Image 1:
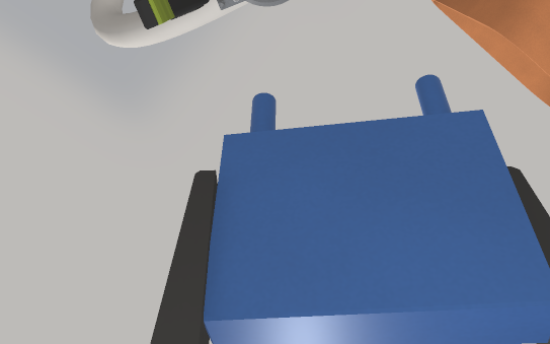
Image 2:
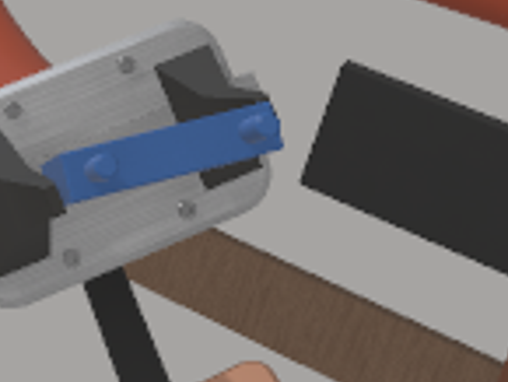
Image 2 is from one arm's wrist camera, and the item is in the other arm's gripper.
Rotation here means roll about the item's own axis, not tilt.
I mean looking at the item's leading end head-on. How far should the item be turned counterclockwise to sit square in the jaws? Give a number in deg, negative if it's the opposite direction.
7.8
